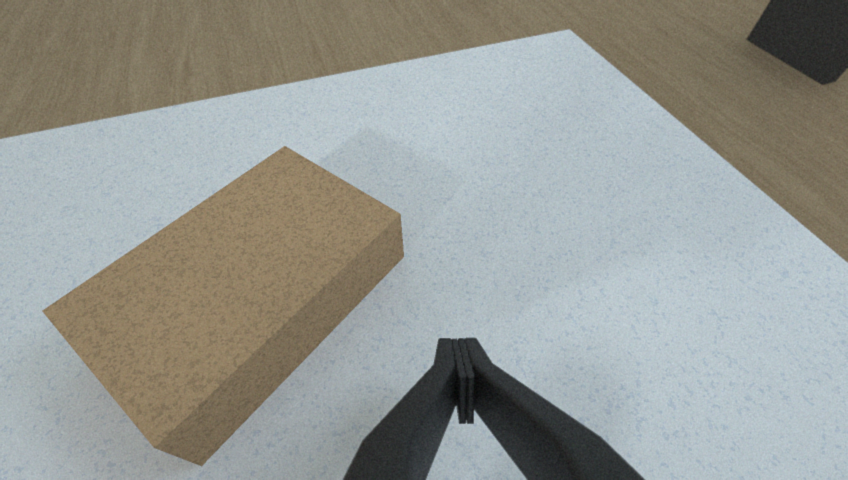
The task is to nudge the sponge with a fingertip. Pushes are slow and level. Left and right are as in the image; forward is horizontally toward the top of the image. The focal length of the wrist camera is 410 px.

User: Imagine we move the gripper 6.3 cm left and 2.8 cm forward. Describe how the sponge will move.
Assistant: It slides along with almost no turn.
